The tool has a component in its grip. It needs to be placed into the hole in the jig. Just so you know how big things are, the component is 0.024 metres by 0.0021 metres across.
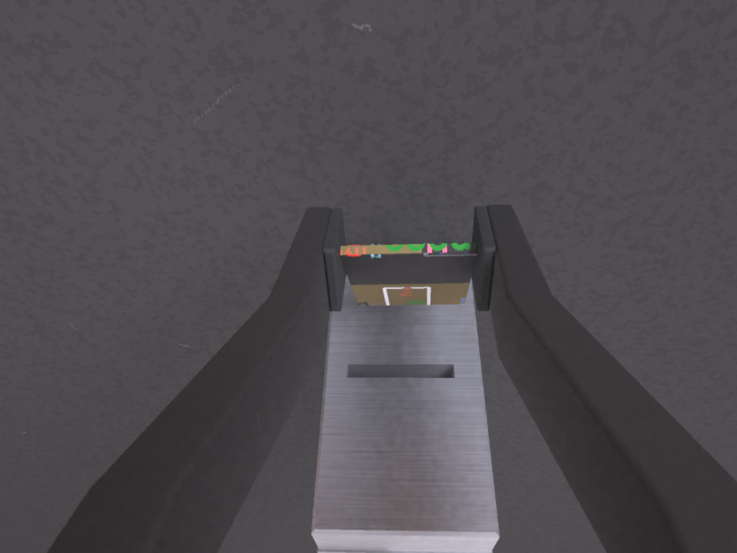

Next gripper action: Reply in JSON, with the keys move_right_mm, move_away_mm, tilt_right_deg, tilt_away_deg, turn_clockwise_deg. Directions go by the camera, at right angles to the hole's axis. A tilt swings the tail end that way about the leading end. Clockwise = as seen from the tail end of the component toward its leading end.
{"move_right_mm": -2.4, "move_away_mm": -10.4, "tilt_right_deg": 2, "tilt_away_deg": 19, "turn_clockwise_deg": -1}
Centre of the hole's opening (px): (400, 371)
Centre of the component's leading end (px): (411, 300)
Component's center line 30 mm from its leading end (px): (407, 252)
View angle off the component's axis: 17°
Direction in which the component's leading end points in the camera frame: [0.09, 0.33, 0.94]
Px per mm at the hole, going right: 4.2
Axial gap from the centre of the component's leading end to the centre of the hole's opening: 14.3 mm
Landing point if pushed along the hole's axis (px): (410, 333)
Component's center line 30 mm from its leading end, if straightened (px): (413, 208)
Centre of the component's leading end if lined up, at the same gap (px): (400, 339)
